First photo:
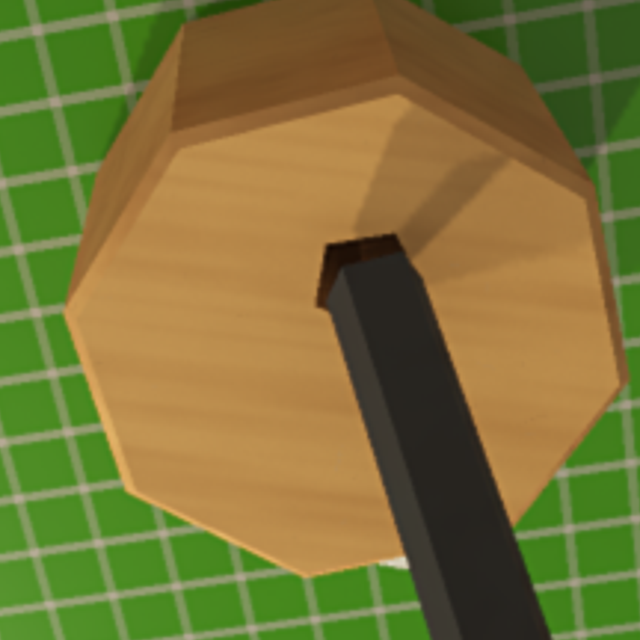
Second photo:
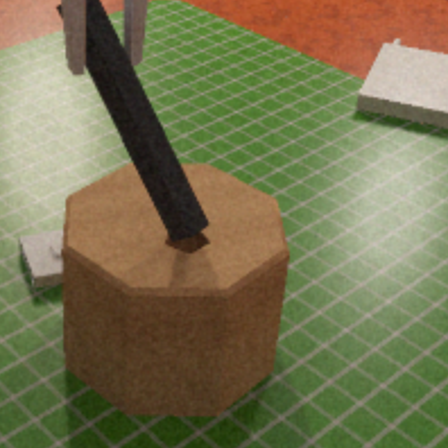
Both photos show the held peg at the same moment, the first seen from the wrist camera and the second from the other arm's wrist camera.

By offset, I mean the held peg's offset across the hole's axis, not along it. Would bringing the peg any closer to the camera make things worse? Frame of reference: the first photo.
Yes
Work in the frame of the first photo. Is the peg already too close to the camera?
Yes
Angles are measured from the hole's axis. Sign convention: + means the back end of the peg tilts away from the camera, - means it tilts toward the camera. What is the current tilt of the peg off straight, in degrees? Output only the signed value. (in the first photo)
+34
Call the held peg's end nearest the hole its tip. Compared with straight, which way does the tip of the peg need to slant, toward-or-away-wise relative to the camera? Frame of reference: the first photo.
Away from the camera
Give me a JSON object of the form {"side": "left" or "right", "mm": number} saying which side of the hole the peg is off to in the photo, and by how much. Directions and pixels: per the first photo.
{"side": "right", "mm": 0.8}
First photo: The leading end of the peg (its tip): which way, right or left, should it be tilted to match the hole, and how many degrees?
Right, 6°
